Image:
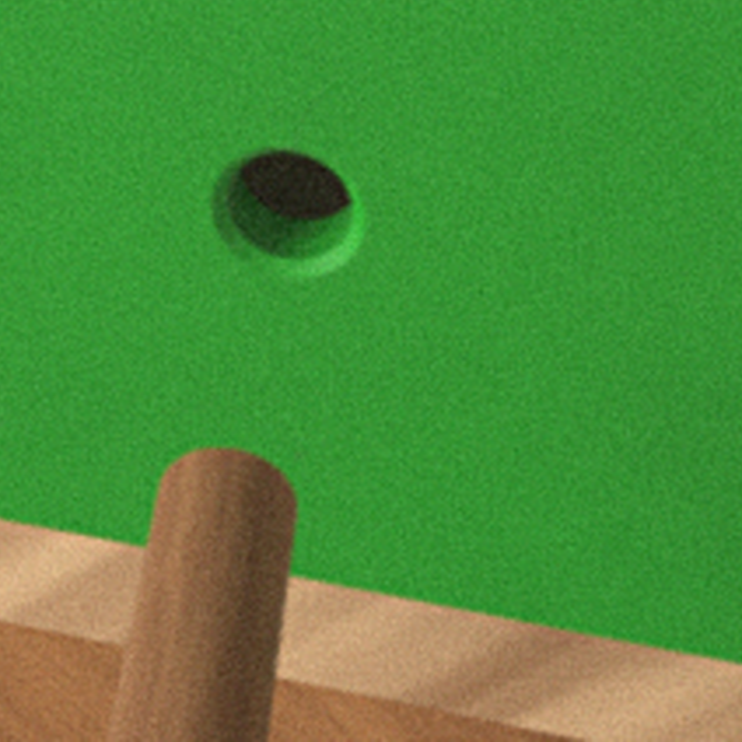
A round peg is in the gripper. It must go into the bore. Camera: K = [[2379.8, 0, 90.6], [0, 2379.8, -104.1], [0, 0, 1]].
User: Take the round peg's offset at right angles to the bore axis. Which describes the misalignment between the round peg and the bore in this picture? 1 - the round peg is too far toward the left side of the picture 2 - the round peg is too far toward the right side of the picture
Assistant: 2
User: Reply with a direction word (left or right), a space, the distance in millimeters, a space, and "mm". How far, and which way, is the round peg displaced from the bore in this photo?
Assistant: right 1 mm
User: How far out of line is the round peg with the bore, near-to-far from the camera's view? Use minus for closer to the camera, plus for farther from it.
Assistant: +2 mm
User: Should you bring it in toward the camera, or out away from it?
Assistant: In toward the camera
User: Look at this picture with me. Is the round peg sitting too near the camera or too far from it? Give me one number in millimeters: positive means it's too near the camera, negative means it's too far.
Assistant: -2 mm
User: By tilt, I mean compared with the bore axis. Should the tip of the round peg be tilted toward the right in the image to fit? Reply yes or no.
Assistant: yes
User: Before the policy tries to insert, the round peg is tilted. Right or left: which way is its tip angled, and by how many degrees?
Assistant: Left, 4 degrees
